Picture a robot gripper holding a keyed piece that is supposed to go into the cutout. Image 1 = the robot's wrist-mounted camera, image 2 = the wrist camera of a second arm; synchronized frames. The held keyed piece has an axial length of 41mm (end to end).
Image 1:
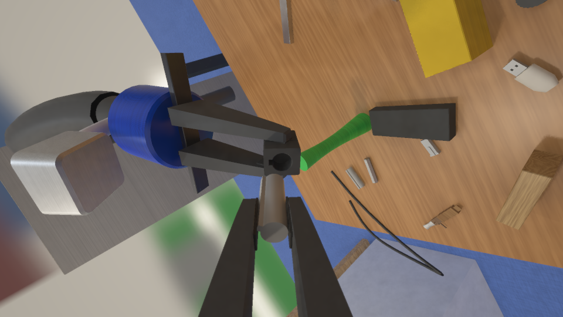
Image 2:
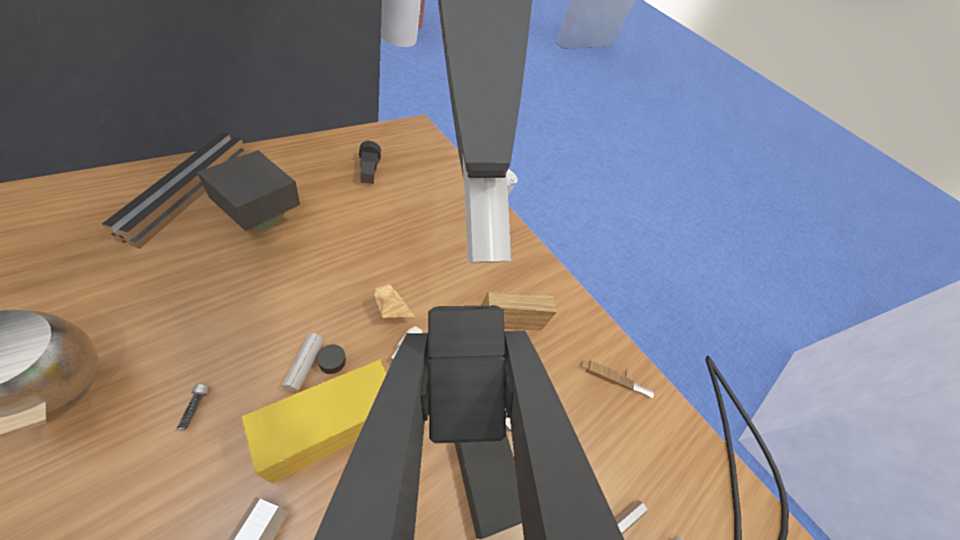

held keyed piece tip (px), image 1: x=274, y=182
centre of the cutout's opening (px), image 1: x=282, y=162
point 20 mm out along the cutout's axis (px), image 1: x=284, y=179
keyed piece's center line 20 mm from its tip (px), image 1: x=274, y=202
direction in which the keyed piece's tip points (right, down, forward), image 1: [-0.05, -0.44, 0.90]
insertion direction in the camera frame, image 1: [-0.07, -0.47, 0.88]
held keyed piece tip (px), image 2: x=489, y=262
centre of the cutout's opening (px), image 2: x=466, y=307
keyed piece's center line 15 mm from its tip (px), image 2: x=486, y=209
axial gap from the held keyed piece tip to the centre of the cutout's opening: 13 mm
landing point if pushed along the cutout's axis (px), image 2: x=489, y=308
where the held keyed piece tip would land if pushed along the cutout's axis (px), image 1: x=273, y=171
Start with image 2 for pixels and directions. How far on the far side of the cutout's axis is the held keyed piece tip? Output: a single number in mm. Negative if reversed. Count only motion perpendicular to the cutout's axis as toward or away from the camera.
-6
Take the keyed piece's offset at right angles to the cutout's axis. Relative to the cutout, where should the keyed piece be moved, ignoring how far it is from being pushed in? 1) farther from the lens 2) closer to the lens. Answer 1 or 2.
1
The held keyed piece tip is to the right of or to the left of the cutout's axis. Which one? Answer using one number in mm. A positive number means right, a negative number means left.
7
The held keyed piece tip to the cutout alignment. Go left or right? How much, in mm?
left, 7 mm
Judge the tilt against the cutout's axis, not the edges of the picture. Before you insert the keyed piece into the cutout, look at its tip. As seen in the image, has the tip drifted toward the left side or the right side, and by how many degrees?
The right side, 1.6 degrees
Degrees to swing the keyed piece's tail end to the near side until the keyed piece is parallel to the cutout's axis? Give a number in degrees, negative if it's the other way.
-1.3
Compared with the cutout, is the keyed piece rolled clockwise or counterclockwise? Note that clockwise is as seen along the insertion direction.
clockwise
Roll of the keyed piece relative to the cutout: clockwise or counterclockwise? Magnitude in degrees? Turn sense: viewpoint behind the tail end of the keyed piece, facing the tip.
clockwise, 23.2°
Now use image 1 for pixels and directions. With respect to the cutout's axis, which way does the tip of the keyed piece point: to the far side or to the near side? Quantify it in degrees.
far side, 1.8°
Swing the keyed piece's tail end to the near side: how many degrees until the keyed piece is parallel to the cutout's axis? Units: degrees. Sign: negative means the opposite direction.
-1.8
